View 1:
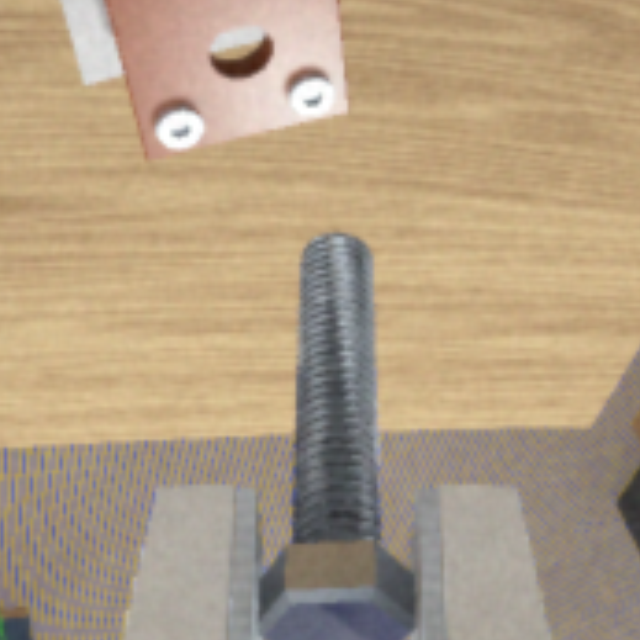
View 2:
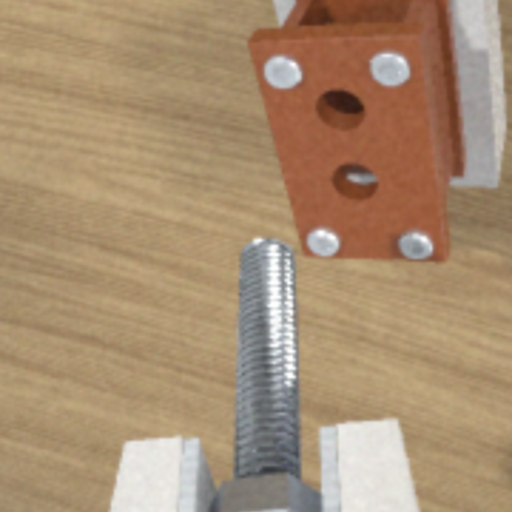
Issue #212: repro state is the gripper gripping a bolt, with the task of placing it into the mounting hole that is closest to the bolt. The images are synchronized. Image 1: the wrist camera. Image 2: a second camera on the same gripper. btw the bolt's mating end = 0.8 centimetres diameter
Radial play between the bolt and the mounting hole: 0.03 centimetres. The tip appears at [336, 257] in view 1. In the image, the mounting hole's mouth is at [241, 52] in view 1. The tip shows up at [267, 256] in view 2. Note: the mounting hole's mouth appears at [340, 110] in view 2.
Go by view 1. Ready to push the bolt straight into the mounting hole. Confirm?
Not yet. Tilt the bolt's back end 15 degrees right and 5 degrees farther from the camera, pivoting on its tip. Move the bolt 1.0 mm left and 2.0 mm closer to the camera. Then slide it straight in.
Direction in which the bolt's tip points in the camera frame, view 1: [0.00, -0.85, 0.53]
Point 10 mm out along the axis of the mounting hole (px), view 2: [327, 141]
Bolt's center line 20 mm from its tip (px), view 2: [267, 362]
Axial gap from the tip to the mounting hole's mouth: 41.4 mm
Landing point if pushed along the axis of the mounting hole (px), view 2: [331, 101]
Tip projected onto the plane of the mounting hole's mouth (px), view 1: [253, 60]
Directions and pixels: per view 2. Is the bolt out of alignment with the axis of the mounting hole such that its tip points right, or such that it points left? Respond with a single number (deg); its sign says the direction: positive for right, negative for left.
-14
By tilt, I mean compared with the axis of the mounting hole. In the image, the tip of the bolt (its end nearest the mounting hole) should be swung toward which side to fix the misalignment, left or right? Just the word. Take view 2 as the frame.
right
